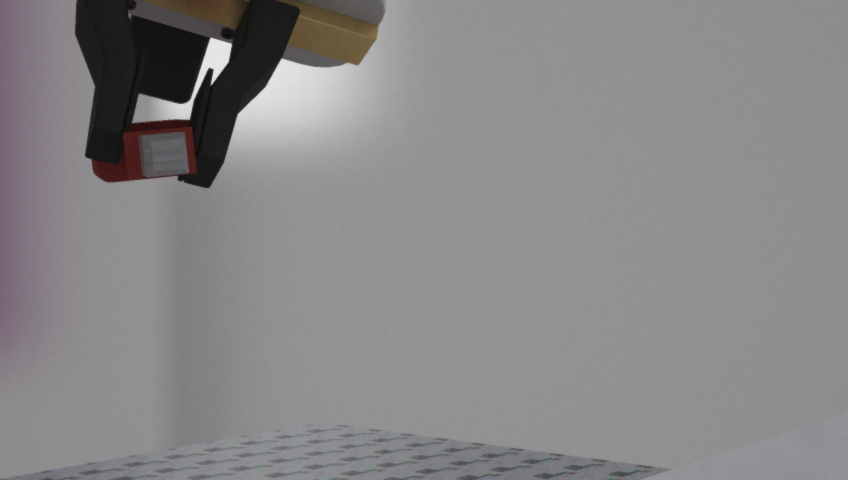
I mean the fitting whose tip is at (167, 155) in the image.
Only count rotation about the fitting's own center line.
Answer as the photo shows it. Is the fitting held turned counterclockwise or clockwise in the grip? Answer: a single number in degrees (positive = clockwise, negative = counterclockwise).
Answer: -20

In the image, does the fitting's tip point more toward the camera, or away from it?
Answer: toward
